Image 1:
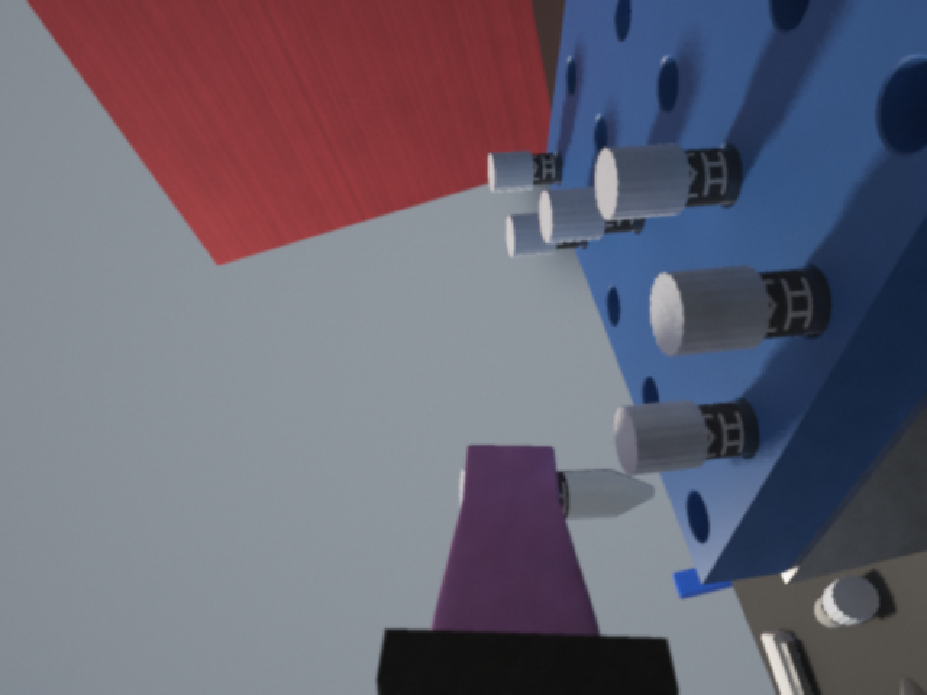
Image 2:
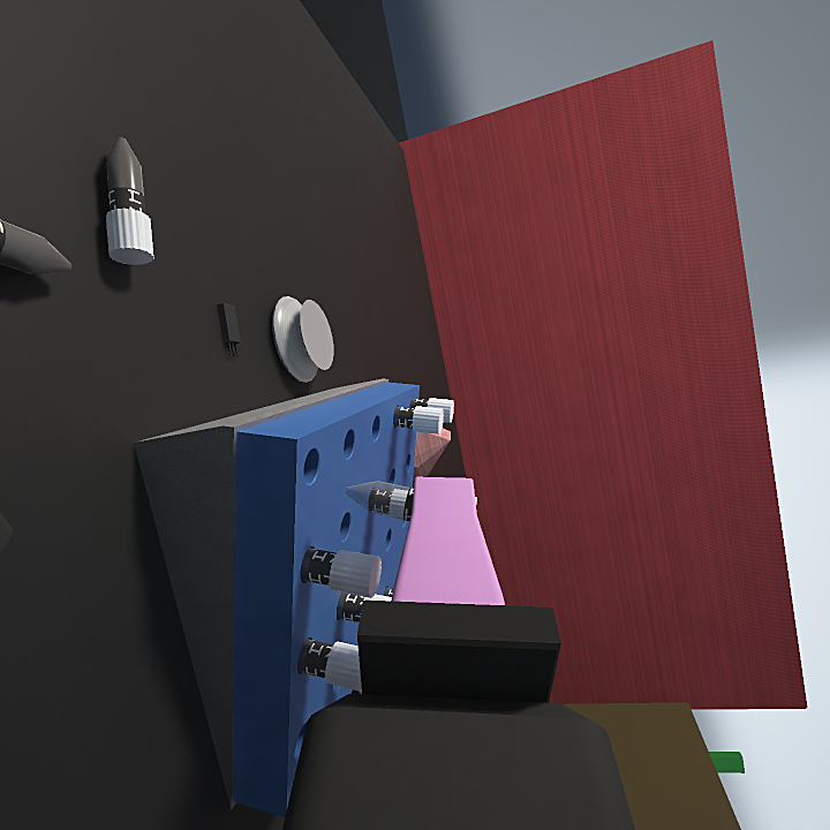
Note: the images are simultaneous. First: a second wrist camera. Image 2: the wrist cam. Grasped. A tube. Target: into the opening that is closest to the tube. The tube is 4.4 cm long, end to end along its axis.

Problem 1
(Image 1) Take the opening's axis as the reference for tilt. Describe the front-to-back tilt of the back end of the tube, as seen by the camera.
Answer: Leaning toward the camera
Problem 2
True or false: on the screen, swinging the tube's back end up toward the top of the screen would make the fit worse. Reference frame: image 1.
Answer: True
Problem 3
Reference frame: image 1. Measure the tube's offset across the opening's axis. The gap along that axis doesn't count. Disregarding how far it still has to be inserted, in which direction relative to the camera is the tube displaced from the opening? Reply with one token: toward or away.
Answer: toward
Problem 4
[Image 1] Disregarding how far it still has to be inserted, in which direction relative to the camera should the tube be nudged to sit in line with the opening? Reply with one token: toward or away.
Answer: away
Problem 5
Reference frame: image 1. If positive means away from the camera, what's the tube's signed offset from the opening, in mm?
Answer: -5.4 mm
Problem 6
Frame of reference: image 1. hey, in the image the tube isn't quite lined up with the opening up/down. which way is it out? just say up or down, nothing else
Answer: up
